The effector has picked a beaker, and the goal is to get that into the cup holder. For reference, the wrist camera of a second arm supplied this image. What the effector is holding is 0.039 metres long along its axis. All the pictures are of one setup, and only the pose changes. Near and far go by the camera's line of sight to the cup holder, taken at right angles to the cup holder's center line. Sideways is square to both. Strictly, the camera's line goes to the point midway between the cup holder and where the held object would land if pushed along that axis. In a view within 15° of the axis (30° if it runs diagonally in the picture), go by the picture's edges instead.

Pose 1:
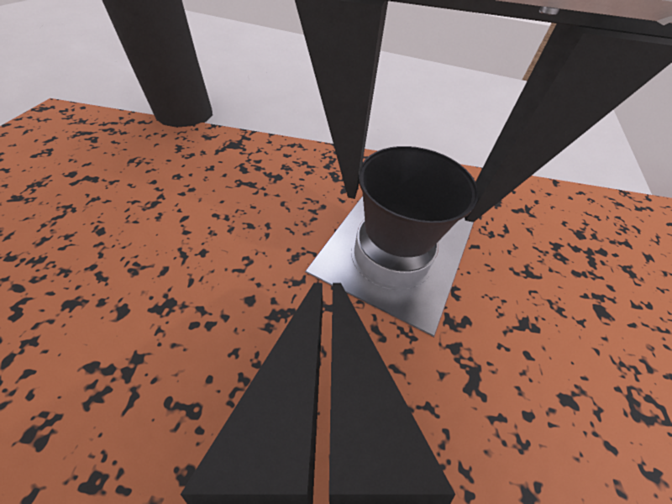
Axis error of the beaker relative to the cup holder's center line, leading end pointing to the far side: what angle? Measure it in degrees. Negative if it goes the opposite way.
0
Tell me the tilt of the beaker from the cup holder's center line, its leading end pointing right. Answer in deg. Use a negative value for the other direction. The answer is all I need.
0
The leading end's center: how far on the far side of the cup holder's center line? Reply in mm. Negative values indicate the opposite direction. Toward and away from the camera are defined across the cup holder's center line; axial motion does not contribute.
0.0
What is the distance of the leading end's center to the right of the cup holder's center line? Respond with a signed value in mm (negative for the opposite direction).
0.0
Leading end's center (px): [400, 228]

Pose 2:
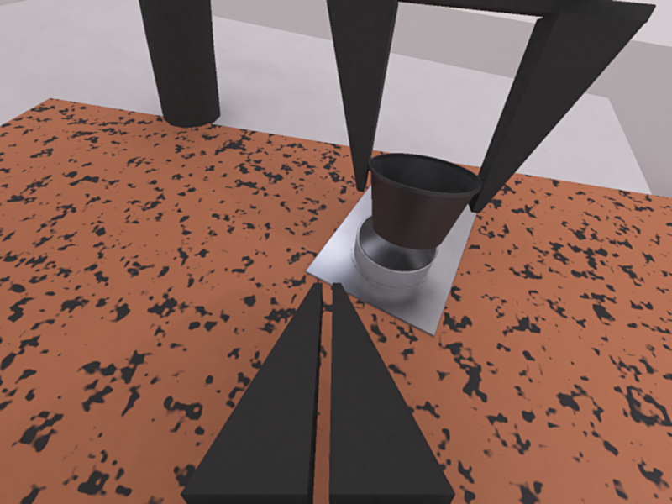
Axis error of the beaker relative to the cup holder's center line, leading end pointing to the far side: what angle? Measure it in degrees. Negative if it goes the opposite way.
-17
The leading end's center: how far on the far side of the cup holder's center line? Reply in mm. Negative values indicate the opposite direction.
2.2
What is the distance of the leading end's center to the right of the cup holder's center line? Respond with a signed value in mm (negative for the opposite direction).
4.0
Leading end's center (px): [407, 229]

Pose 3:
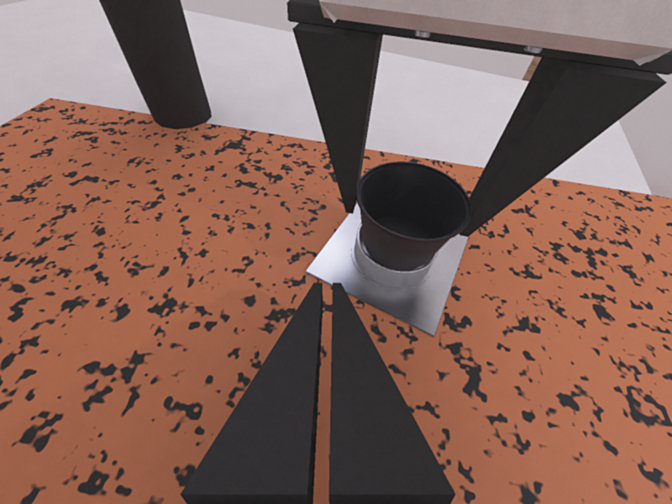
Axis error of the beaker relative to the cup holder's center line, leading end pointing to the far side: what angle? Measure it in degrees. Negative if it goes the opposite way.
0
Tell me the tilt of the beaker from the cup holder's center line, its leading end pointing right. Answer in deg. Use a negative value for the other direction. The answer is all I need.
0
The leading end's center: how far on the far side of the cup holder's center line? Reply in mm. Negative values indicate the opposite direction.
-2.8
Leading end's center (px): [397, 241]

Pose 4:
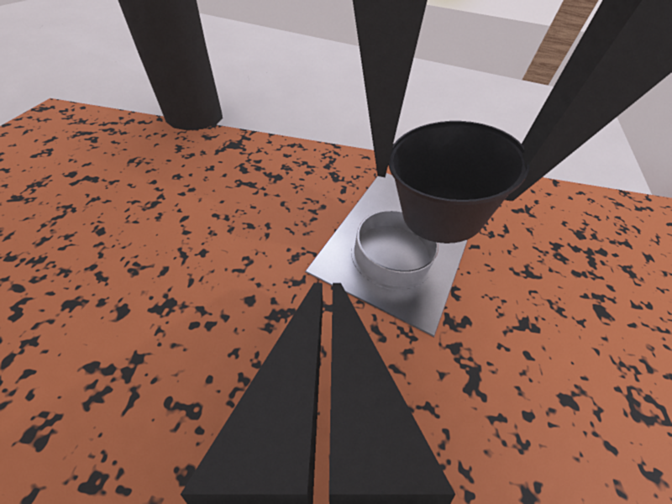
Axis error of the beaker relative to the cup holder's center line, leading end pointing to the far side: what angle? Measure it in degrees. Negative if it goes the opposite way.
5
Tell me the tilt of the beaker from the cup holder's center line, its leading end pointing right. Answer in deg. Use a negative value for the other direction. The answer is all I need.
10
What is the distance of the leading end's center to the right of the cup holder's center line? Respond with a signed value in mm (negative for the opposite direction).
19.5
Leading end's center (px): [442, 213]

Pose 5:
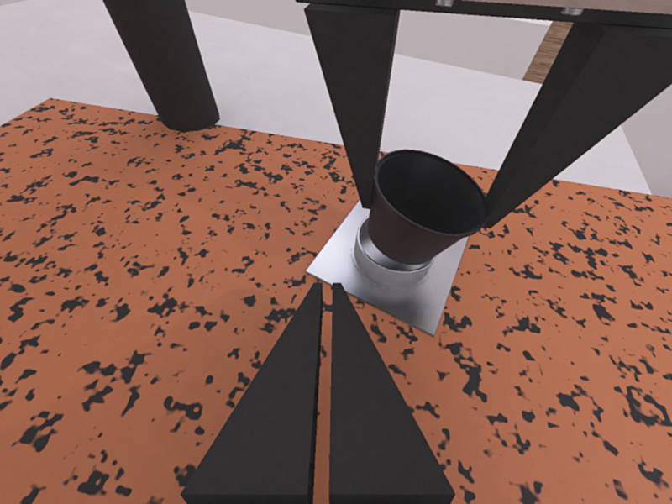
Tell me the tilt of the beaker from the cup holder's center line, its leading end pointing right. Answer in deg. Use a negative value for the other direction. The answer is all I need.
-9
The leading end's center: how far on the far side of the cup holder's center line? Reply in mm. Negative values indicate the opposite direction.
-5.0
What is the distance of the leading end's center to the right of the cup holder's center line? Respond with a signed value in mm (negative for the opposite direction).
2.1
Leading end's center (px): [402, 234]

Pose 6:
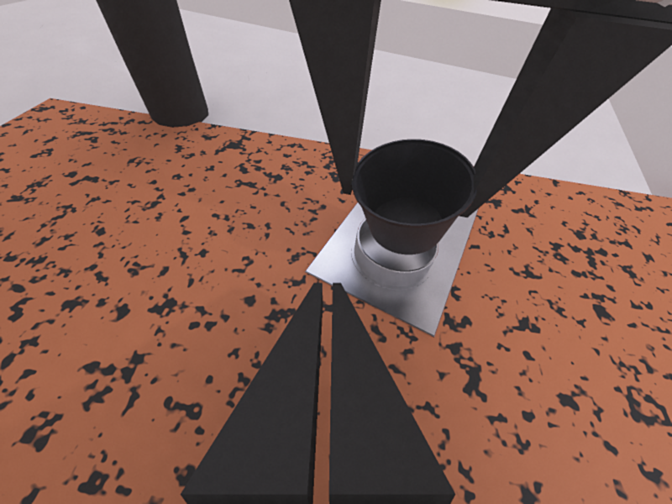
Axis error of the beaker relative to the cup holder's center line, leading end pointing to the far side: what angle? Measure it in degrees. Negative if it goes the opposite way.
8
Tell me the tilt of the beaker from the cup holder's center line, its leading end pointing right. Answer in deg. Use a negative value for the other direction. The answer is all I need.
8
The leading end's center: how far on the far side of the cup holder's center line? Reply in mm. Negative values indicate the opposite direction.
1.2
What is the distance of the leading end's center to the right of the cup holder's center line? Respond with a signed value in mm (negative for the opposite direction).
2.2
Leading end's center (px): [406, 224]

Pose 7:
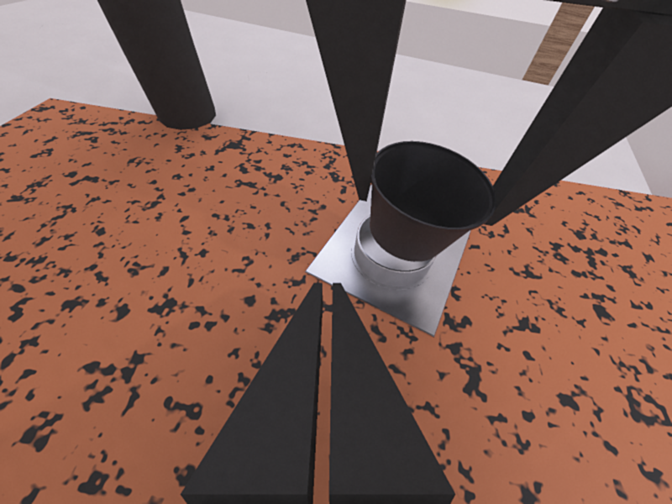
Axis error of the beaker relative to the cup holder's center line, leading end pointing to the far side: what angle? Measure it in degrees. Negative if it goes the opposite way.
1
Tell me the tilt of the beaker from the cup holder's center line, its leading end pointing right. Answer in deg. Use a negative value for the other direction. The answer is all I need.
-5
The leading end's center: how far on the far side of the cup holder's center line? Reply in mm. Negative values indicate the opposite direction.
-7.4
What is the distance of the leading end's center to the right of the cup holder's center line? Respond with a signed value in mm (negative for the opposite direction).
3.8
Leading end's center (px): [407, 230]

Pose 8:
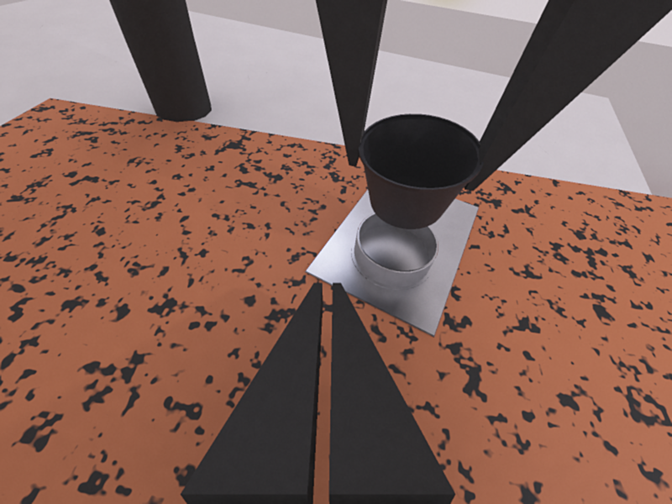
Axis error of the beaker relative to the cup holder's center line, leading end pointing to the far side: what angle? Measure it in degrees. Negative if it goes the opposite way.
4
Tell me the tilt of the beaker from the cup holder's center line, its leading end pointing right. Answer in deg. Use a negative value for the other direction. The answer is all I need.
3
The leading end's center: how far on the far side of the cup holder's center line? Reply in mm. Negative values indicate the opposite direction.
11.1
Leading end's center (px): [406, 201]
